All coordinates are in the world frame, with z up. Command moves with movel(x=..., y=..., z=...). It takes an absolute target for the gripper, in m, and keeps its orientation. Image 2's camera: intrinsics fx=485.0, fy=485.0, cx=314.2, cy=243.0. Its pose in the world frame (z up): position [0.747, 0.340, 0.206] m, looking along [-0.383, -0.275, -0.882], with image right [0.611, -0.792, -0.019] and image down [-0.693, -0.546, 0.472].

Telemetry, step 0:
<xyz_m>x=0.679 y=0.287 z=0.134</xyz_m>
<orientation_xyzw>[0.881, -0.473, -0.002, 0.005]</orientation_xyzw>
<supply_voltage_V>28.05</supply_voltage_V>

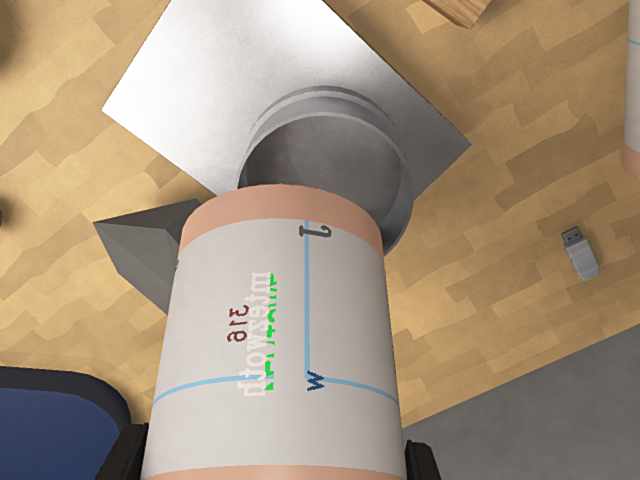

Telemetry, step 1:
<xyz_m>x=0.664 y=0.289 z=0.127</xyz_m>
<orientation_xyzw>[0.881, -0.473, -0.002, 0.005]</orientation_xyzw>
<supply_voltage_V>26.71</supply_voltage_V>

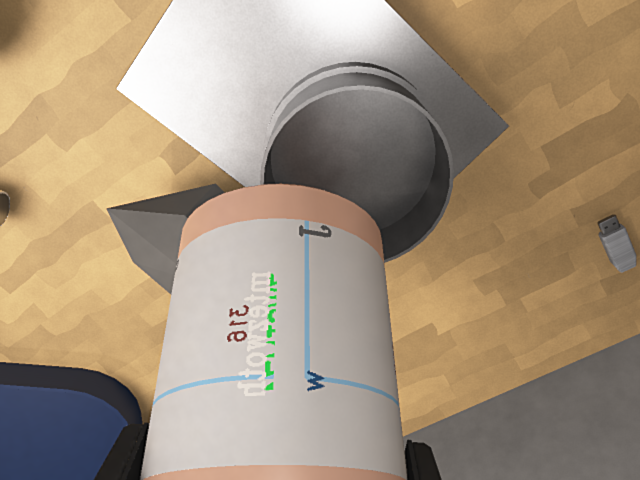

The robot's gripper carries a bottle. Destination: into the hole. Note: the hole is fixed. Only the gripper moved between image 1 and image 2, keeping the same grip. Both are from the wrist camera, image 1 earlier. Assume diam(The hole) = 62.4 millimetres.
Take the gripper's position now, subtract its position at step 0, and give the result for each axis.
x=-0.015 y=0.002 z=-0.007

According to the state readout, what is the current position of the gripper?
x=0.664 y=0.289 z=0.127
